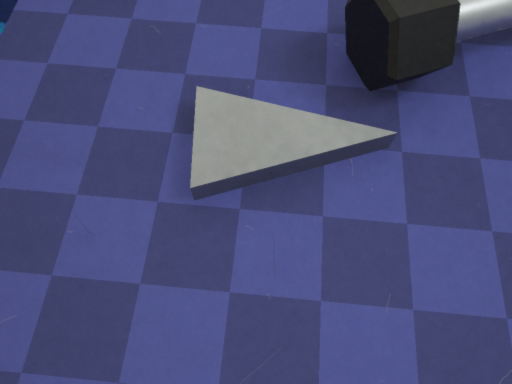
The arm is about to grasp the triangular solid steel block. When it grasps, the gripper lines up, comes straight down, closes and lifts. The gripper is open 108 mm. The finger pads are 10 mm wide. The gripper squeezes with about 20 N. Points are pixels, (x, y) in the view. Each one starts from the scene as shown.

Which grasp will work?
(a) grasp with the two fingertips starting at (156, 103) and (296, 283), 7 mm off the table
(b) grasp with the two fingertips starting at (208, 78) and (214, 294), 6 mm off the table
(b)

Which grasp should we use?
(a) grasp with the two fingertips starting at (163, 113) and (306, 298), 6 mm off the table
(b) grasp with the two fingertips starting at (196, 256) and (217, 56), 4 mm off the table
(b)

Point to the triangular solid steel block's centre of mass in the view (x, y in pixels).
(261, 141)

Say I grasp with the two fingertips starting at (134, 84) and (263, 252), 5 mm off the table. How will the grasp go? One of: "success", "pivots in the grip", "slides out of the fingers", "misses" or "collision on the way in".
slides out of the fingers

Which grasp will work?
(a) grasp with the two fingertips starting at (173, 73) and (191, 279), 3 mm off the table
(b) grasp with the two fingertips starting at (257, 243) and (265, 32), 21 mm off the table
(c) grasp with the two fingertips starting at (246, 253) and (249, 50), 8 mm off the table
(c)

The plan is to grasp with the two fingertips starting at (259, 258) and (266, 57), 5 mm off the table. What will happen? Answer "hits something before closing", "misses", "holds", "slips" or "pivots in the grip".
holds

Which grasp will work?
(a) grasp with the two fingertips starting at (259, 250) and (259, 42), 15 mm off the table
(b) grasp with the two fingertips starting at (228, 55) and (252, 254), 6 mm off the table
(b)
